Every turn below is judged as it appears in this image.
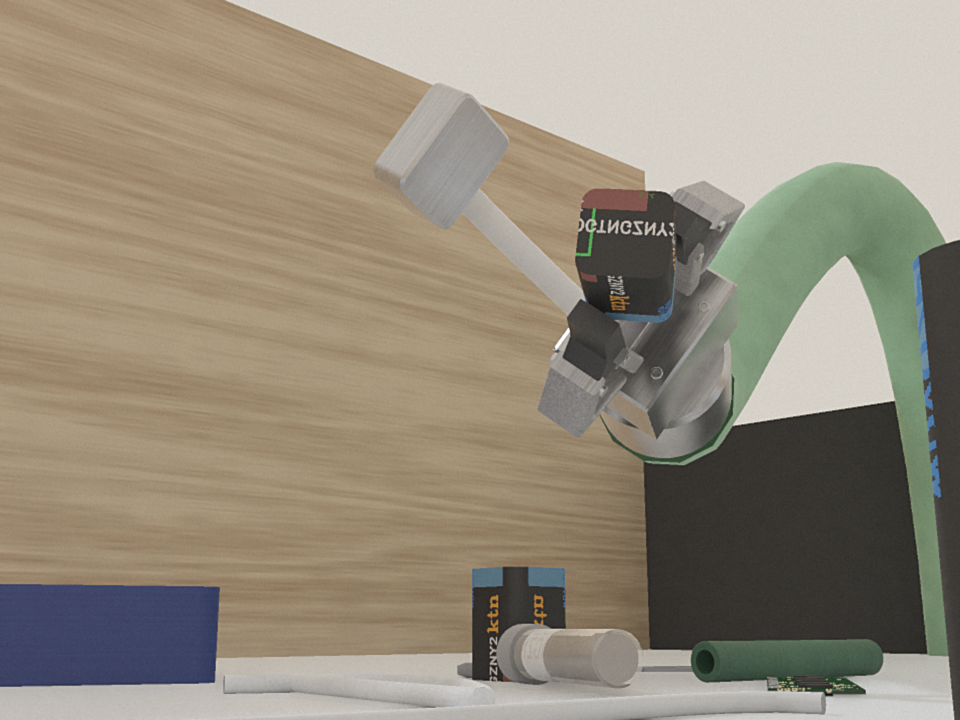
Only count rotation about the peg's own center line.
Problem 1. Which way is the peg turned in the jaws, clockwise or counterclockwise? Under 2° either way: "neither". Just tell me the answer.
Counterclockwise
